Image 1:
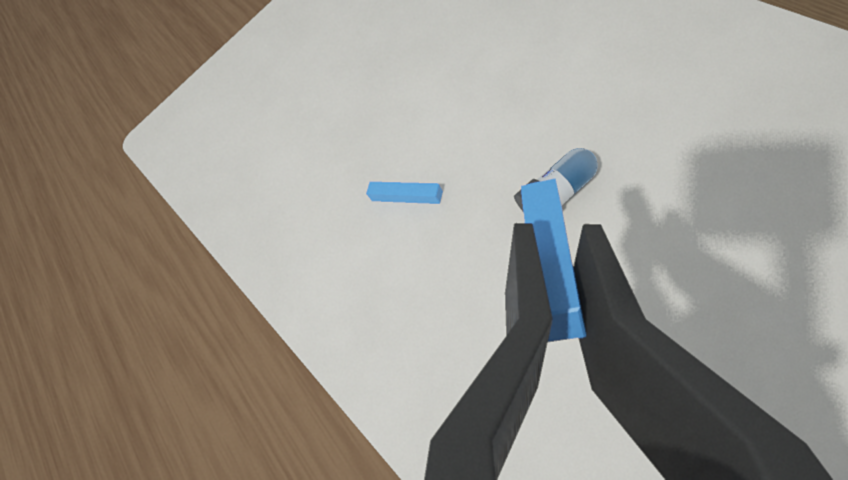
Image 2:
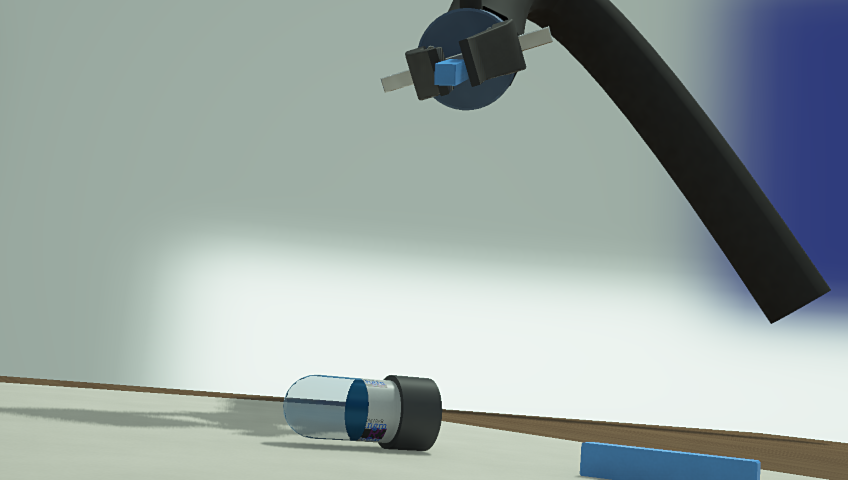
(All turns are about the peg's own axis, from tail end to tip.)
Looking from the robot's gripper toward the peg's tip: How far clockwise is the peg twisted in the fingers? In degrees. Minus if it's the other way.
-18.5

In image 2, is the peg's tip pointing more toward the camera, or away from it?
toward

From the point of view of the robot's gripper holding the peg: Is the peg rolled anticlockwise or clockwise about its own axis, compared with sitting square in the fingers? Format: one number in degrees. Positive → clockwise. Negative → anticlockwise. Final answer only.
-18.5
